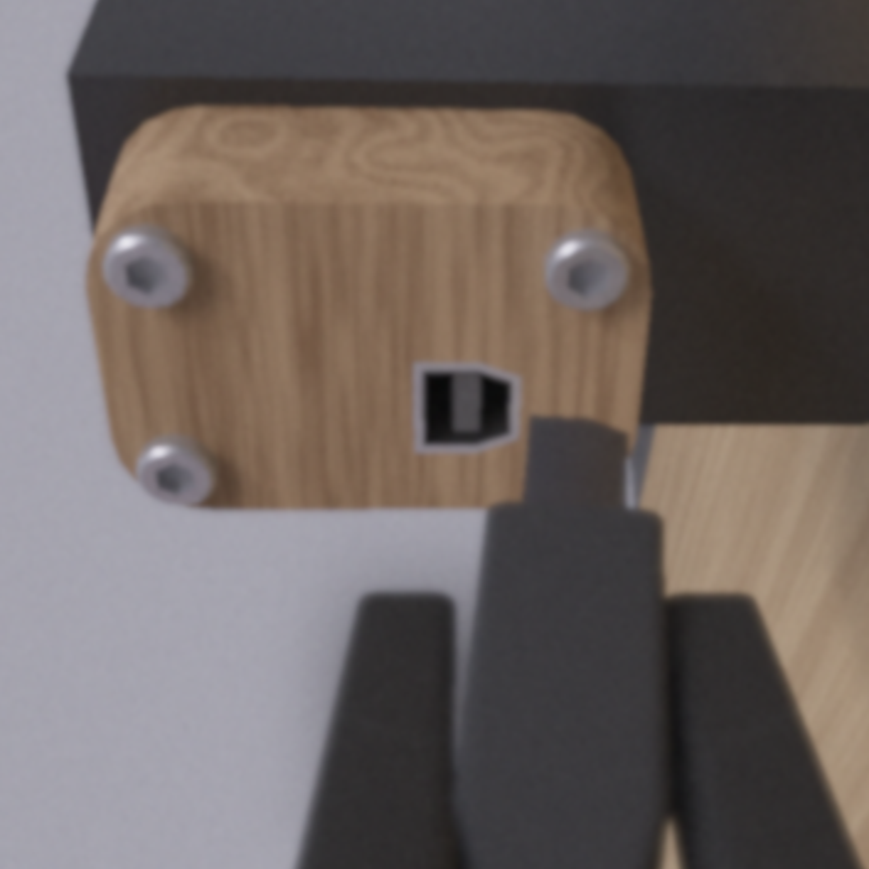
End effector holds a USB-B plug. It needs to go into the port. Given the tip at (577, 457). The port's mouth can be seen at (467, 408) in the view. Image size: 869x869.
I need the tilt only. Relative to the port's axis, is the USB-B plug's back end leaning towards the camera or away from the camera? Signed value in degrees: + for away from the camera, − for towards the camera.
-1

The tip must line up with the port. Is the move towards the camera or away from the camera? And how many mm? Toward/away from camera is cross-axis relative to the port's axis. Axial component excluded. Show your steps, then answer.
Tip at (577, 457), port at (467, 408)
Gap along the axis ≈ 17.3 mm
Pushed straight in, it lands at (562, 323)
Its miss has a component of 78.4 px towards the camera
Scale that way ≈ 9.47 px/mm
Offset = 78.4 / 9.47 = 8.3 mm
Answer: away, 8.3 mm

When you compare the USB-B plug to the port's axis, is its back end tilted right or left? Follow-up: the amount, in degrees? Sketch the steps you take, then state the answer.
Tip at (577, 457)
30 mm back along its center line: (561, 779)
If it were straight, that would be at (613, 781)
The difference has a component of 51.7 px left
At about 16.81 px/mm, that's 51.7 / 16.81 = 3.1 mm
Its back end leans asin(3.1 / 30) = 6° that way, so its tip points right
Answer: left, 6 degrees

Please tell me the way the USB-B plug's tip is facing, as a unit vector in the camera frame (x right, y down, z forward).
[0.05, -0.63, 0.78]
